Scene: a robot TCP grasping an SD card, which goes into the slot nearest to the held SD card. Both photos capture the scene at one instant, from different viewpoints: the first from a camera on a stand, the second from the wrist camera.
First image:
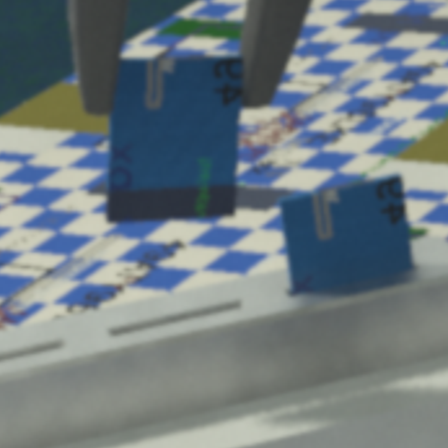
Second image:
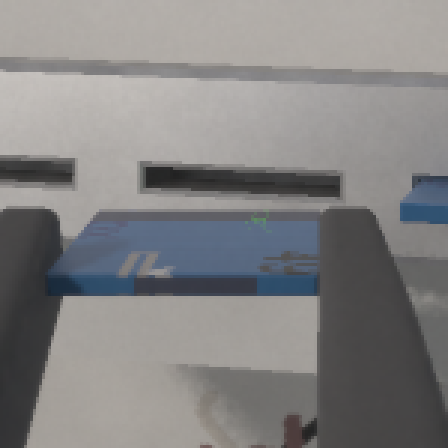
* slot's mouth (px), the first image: (177, 317)
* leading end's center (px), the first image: (170, 218)
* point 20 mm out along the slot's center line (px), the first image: (162, 220)
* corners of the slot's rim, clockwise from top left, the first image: (111, 329), (239, 300), (242, 306), (113, 334)
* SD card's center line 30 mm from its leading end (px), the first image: (177, 67)
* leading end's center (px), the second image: (209, 219)
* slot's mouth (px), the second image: (240, 182)
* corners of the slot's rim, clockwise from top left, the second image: (143, 167), (339, 176), (339, 198), (143, 188)
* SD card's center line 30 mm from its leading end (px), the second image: (184, 280)
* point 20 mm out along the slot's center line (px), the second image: (199, 202)
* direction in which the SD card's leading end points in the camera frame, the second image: [0.00, -0.17, 0.99]
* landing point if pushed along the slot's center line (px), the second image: (250, 197)
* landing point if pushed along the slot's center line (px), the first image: (185, 319)
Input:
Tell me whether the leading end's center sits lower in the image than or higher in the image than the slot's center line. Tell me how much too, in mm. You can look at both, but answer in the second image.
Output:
lower, 1.7 mm
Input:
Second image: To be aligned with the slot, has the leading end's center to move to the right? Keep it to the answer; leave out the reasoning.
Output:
no
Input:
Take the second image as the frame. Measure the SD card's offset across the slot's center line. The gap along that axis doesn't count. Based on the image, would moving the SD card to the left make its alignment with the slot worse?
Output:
No
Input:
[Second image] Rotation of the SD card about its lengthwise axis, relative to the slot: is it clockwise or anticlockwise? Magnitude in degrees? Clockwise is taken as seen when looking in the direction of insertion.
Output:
anticlockwise, 1 degree
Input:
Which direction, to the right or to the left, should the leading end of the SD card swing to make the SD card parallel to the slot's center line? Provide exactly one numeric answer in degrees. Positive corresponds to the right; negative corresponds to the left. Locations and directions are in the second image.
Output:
10
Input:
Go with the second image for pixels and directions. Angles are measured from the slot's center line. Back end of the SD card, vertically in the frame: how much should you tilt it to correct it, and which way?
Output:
3°, up
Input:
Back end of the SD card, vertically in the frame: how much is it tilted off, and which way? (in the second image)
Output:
3°, down
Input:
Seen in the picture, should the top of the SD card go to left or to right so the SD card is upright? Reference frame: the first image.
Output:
left
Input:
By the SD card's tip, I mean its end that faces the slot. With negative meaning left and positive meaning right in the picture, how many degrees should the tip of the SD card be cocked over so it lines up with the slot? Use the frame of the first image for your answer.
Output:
10°
